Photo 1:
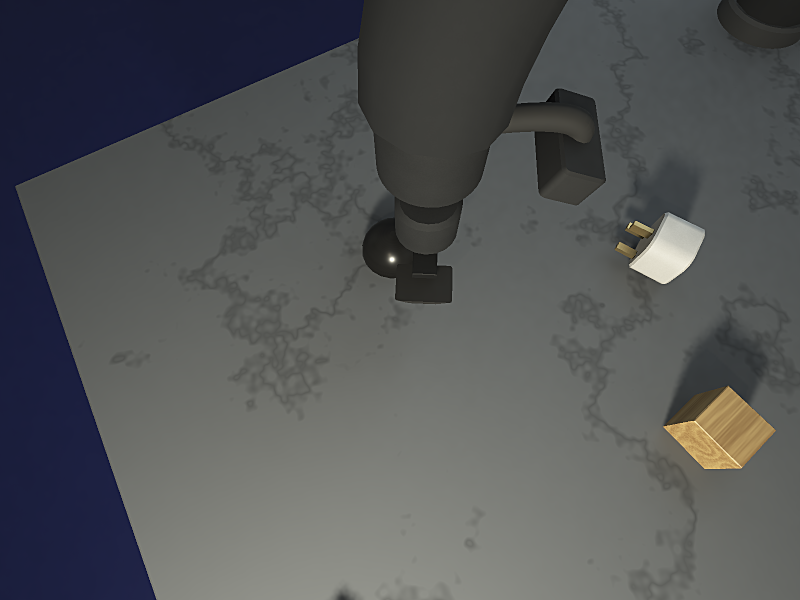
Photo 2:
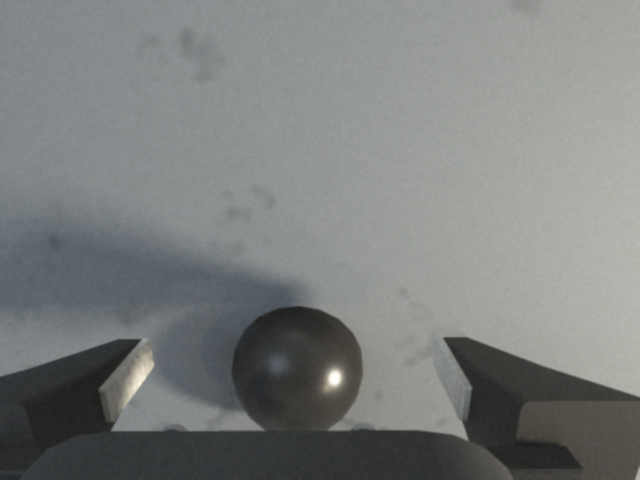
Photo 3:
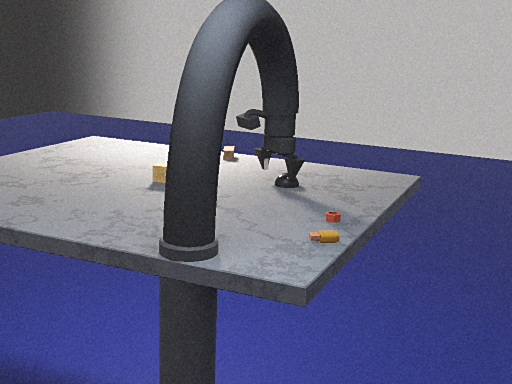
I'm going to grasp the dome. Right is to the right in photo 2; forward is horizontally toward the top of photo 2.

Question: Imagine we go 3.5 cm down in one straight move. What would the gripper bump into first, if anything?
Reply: The table
